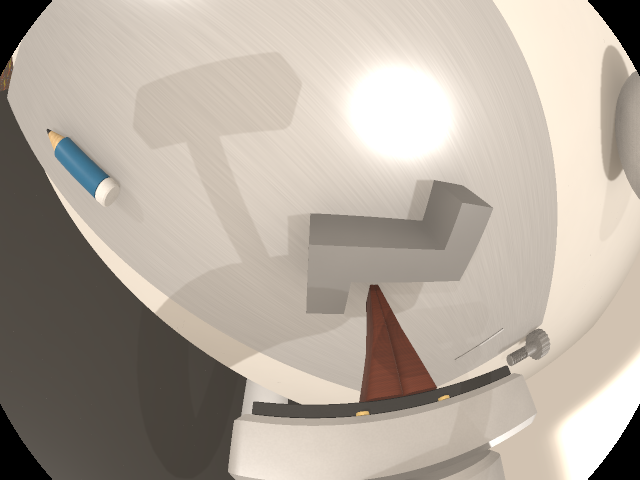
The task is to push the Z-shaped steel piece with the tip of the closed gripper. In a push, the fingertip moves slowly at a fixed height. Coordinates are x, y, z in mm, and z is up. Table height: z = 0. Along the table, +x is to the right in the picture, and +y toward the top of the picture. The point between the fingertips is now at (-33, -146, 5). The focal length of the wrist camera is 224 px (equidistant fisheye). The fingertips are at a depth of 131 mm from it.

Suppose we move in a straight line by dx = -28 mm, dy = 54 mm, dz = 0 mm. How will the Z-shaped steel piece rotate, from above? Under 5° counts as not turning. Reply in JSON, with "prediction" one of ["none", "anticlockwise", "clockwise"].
{"prediction": "clockwise"}

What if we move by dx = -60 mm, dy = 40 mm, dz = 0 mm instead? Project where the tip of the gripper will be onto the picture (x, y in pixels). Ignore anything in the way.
(261, 238)
